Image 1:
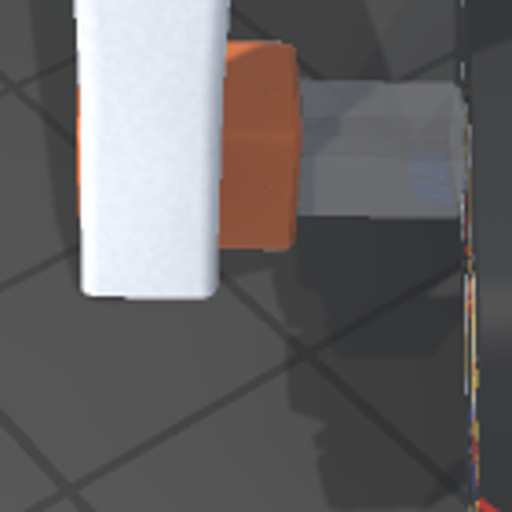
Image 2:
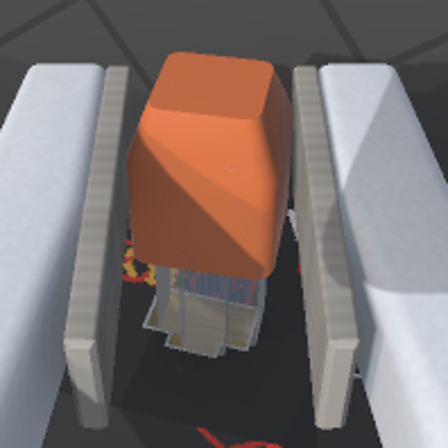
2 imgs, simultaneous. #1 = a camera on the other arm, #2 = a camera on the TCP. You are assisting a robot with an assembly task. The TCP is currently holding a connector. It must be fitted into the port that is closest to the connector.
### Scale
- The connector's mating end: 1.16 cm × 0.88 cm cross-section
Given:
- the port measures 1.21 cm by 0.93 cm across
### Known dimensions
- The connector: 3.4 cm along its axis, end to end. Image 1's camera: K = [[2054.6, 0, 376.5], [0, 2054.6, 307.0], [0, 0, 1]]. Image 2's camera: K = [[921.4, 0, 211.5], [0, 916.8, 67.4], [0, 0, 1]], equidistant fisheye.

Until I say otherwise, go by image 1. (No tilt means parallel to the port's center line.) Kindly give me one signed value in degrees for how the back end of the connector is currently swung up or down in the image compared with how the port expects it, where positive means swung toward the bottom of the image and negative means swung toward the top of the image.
-2°
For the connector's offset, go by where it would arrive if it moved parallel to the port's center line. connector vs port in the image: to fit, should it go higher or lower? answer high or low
low
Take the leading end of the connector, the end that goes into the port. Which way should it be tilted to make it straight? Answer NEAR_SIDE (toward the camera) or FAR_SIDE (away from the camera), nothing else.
NEAR_SIDE
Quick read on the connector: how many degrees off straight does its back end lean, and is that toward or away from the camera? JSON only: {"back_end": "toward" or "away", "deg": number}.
{"back_end": "toward", "deg": 7}
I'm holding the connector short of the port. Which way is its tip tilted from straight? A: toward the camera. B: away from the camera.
B
